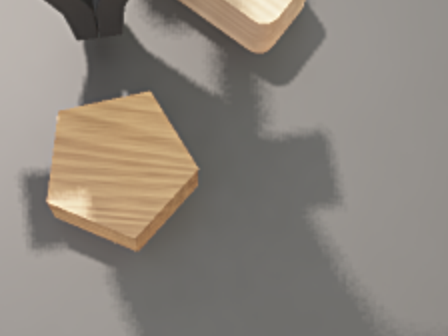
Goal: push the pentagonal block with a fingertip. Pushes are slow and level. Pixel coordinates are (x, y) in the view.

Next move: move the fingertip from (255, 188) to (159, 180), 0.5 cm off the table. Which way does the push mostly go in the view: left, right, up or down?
left

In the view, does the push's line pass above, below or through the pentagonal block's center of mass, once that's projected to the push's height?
Through it

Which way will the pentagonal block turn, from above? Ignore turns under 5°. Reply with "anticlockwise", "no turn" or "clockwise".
no turn
